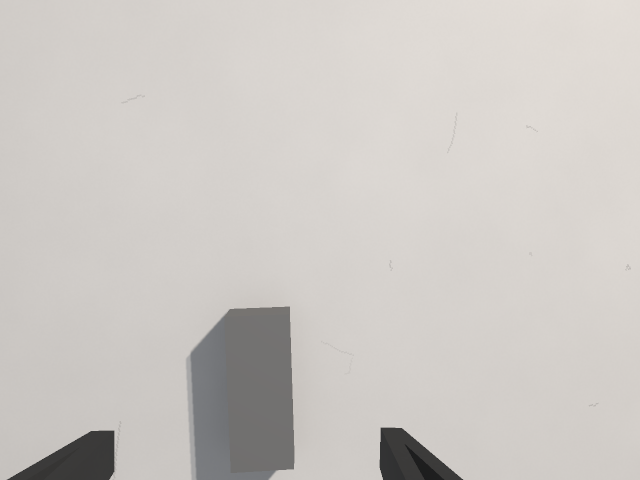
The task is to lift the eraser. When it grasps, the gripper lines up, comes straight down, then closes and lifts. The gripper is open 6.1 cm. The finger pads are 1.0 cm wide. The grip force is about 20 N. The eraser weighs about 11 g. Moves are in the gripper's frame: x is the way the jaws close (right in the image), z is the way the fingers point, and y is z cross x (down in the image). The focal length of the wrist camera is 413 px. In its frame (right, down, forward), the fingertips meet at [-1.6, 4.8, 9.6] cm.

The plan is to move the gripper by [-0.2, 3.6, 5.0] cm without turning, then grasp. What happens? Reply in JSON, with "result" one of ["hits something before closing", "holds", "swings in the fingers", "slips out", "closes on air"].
{"result": "holds"}

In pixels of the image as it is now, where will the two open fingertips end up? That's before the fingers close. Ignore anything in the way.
[170, 470] and [342, 468]
